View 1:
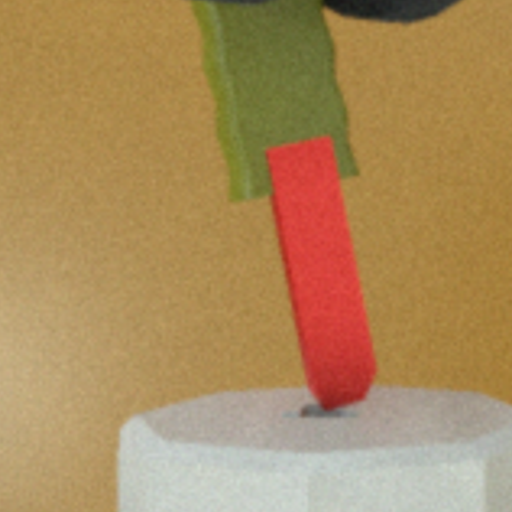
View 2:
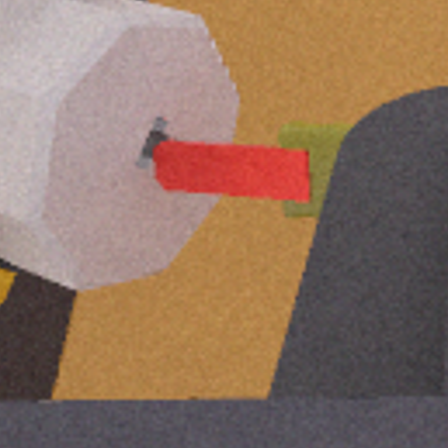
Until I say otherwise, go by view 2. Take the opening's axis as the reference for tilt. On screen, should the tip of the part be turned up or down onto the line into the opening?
up
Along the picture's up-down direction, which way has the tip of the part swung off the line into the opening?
Downward
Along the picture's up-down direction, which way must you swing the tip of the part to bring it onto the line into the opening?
Upward
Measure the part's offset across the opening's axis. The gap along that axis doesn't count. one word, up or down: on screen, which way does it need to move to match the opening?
up
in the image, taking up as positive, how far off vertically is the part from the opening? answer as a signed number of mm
-1.1 mm
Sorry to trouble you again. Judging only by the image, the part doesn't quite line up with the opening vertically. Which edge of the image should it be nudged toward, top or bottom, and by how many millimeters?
Top, 1.1 mm
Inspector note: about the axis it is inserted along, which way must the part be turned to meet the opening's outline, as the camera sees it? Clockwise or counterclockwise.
clockwise
